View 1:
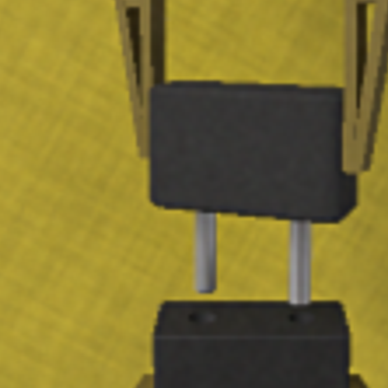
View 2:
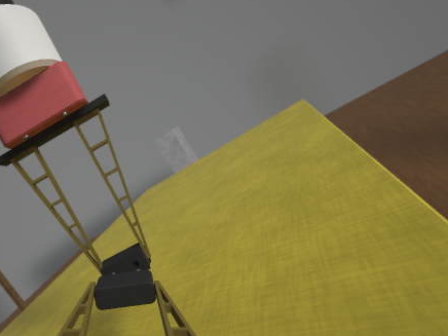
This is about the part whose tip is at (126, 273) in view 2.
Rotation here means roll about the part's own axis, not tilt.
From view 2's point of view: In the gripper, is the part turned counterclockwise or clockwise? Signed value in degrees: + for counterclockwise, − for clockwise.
+8

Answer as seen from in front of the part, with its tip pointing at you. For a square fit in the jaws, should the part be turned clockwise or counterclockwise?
counterclockwise

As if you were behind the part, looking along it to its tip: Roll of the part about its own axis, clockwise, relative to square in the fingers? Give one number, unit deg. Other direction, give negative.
-8
